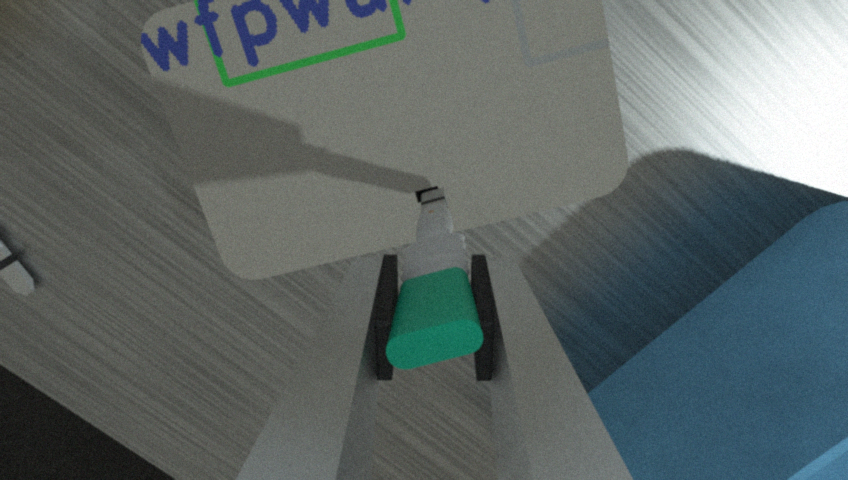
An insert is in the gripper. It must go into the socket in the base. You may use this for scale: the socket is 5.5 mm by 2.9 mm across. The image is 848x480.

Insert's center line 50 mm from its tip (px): (434, 279)
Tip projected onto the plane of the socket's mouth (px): (434, 189)
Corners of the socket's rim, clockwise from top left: (414, 191), (437, 185), (440, 197), (417, 203)
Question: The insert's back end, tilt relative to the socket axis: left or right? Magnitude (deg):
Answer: Left, 0.1°
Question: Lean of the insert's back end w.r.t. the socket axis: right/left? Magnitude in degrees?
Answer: Left, 0.1°
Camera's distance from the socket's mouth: 15.9 cm
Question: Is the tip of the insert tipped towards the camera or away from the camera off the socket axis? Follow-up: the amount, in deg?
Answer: Towards, 0.8°
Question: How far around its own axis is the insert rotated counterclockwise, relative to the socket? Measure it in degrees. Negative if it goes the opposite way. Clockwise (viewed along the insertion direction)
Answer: +1.8
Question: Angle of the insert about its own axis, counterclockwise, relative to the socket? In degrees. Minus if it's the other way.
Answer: +1.8
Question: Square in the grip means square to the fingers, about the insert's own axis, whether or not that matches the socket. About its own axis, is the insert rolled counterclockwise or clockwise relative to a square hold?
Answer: Counterclockwise
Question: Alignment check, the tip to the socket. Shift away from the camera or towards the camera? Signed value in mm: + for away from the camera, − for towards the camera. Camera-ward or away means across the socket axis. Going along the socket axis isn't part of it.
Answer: +1.1
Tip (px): (434, 192)
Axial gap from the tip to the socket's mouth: 2.3 mm
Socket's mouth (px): (427, 194)
